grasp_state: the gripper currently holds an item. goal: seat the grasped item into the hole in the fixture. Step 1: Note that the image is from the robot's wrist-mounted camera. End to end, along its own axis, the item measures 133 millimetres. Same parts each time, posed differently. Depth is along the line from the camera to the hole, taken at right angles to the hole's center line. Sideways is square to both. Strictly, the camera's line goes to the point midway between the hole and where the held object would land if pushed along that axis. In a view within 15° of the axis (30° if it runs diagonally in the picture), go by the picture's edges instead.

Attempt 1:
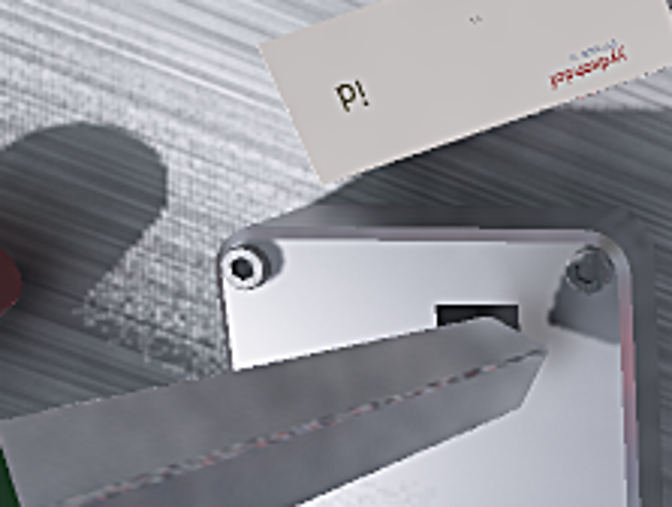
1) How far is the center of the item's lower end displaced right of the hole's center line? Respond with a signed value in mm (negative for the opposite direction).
5.6

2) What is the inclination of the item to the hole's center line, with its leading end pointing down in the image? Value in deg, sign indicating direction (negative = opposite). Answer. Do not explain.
9
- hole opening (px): (479, 344)
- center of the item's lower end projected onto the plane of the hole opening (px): (518, 347)
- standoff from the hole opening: 8.7 mm

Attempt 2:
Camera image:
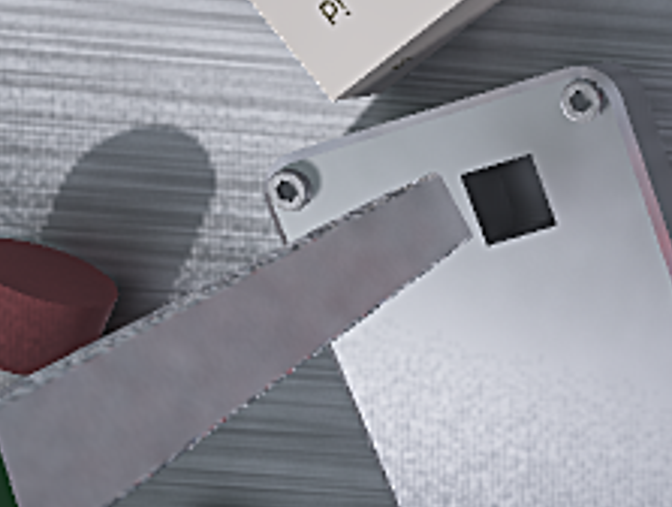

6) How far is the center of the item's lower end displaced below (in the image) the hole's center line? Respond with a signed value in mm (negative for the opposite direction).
-2.7
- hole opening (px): (508, 200)
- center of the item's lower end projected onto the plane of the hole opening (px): (483, 192)
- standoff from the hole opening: 28.7 mm

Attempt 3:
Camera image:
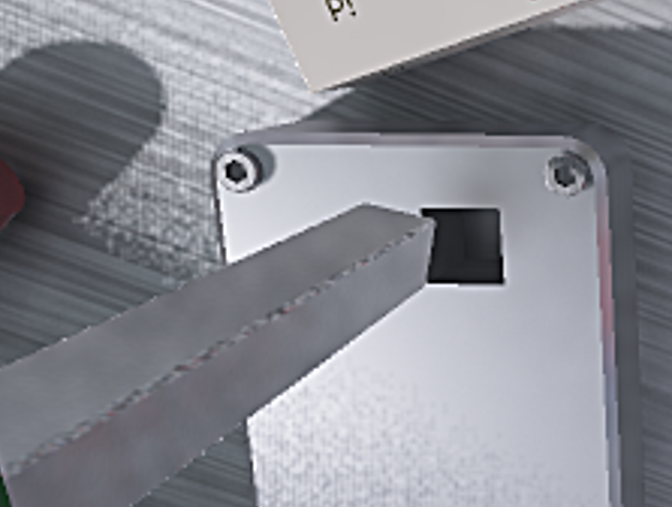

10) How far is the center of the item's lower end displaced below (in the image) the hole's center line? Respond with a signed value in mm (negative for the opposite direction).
-4.8

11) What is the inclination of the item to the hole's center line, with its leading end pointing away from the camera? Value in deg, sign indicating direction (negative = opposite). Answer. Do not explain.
2
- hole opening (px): (462, 246)
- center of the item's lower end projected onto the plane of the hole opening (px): (438, 222)
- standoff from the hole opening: 19.9 mm

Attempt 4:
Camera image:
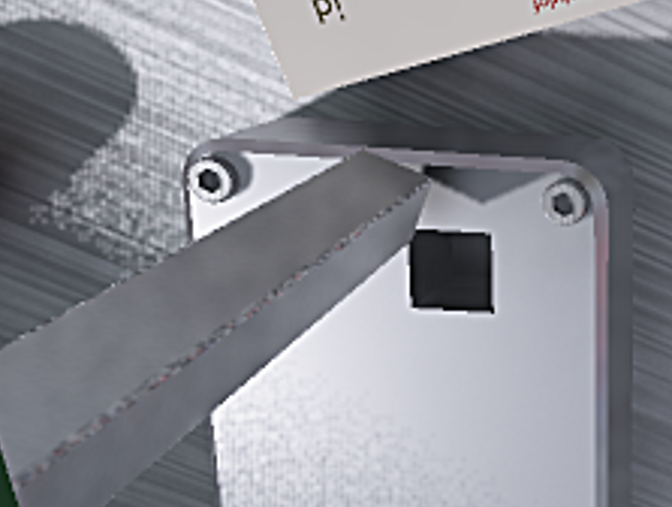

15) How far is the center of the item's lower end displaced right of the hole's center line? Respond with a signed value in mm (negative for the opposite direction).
-5.4

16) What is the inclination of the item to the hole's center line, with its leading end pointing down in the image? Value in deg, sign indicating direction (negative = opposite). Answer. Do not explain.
-1
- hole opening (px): (450, 271)
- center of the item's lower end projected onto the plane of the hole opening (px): (402, 187)
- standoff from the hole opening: 6.9 mm

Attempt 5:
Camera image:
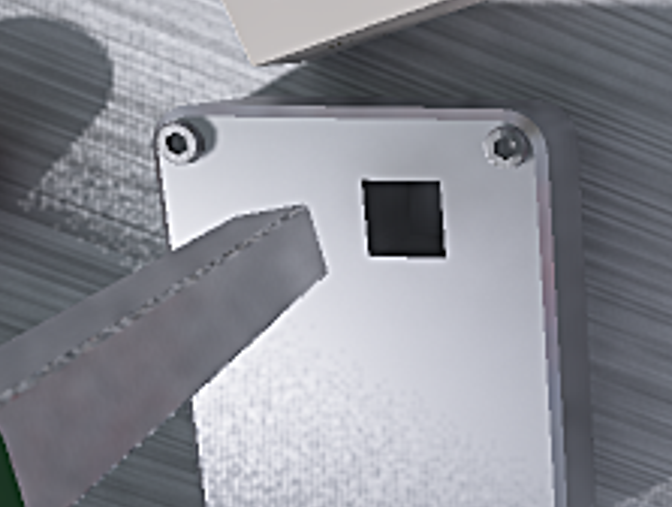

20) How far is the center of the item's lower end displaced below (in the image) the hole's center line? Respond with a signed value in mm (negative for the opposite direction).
-3.3

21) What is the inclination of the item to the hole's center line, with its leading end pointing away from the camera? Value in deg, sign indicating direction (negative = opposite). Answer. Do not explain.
9
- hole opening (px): (404, 219)
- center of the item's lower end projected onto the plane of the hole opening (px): (347, 219)
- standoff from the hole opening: 23.8 mm

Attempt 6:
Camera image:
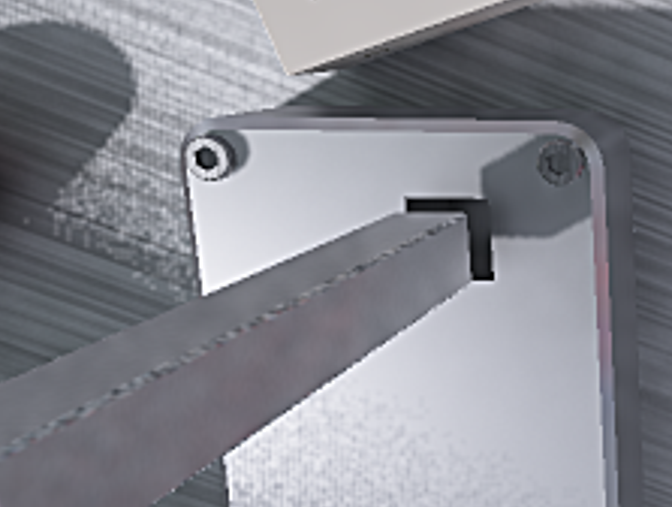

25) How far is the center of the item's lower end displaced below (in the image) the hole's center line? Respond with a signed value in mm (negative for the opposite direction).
0.0

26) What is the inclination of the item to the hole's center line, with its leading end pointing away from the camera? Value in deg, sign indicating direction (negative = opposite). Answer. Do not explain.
0
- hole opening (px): (449, 239)
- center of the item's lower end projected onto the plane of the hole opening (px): (449, 239)
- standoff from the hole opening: 7.8 mm
